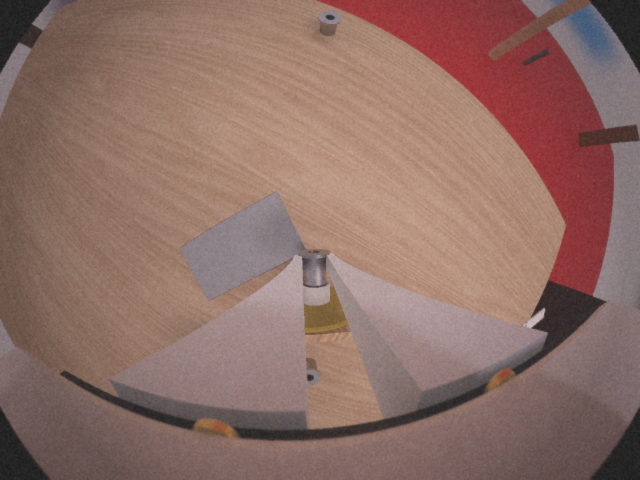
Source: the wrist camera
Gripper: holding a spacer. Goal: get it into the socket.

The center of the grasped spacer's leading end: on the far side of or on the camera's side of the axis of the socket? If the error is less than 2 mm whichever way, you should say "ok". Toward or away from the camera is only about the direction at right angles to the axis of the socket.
ok
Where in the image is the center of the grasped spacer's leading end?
(315, 281)
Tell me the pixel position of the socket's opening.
(315, 283)
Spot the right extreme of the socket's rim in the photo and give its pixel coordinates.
(327, 282)
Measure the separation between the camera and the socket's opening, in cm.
14.8 cm
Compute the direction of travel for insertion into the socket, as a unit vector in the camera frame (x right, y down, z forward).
[0.03, 0.99, 0.14]
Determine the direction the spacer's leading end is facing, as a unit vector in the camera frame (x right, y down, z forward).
[0.03, 0.99, 0.14]
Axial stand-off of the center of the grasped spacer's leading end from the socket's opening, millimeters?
1 mm
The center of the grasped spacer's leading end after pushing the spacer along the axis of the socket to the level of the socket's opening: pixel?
(315, 283)
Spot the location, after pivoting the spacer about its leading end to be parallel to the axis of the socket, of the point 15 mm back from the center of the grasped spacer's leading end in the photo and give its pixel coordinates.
(314, 259)
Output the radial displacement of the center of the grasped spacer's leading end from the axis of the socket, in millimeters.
1
